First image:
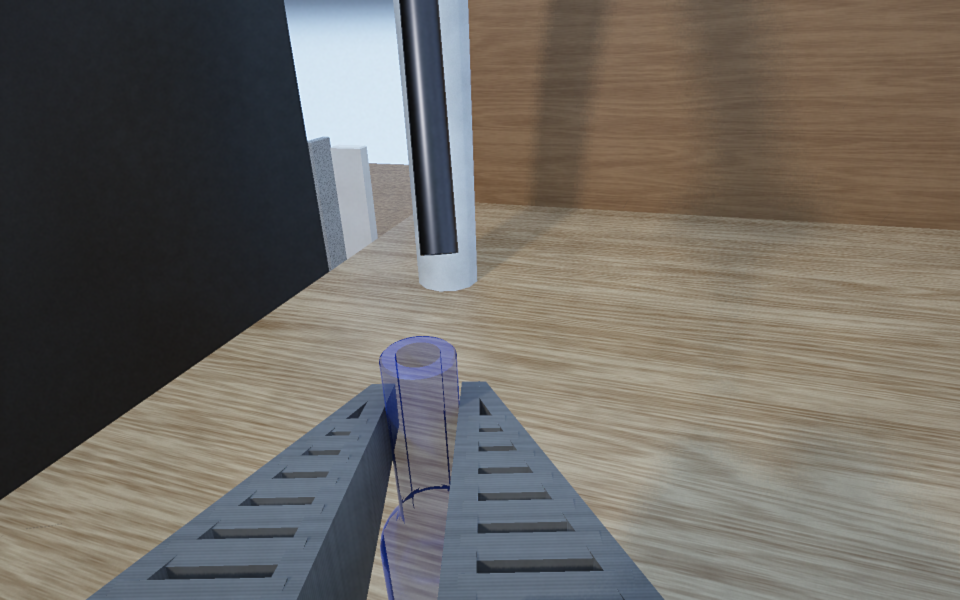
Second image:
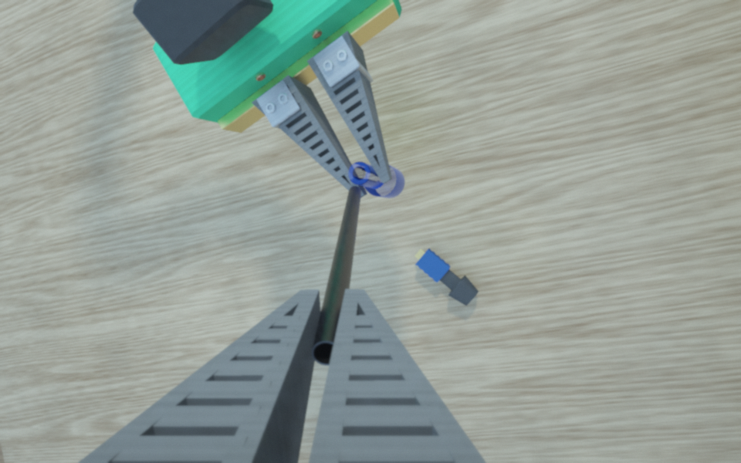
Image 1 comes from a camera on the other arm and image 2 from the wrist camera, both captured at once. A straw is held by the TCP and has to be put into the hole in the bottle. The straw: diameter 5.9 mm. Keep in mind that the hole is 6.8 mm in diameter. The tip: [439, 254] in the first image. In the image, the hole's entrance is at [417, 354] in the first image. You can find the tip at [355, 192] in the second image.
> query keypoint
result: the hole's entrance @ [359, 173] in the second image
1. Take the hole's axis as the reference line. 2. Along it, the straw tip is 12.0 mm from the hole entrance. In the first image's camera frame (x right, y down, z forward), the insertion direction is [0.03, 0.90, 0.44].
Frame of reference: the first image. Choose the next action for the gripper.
Tilt the straw's tail end 24° towards the camera, pivoting on its tip. Shift the straw 4.5 mm left and 8.9 mm towards the camera. Then slide it straight in.
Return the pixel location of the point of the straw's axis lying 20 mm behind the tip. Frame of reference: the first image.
[428, 121]
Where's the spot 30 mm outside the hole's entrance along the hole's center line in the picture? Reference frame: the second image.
[337, 166]
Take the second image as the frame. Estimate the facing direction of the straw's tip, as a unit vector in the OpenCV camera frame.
[0.02, -0.36, 0.93]
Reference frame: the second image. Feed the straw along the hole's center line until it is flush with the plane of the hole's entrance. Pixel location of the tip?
[362, 193]
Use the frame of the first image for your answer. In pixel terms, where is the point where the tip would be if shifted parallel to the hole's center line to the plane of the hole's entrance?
[444, 322]
